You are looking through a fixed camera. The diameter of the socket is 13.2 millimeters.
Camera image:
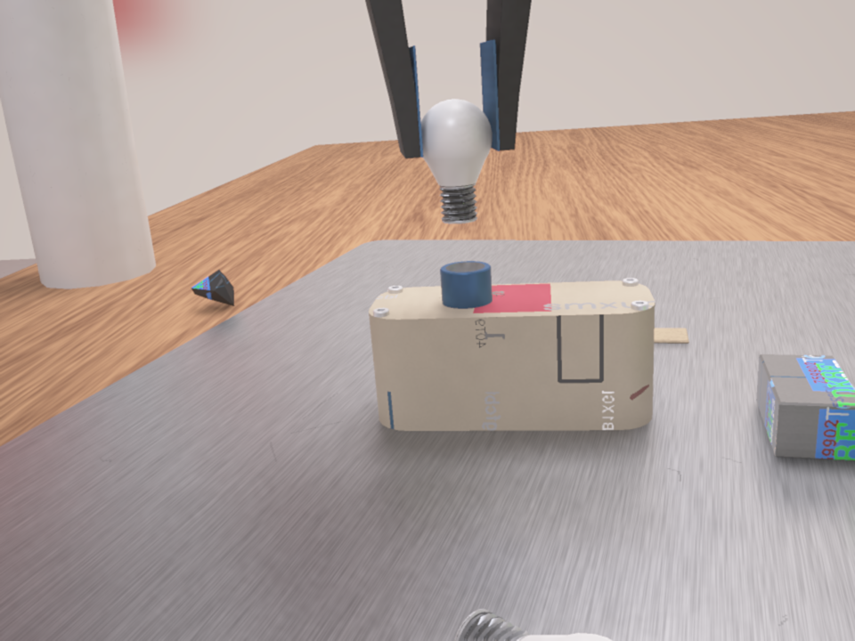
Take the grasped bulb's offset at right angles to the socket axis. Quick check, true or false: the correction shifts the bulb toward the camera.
False
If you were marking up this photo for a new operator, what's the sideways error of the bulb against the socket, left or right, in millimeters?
Left, 1.0 mm
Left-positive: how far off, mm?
1.0 mm
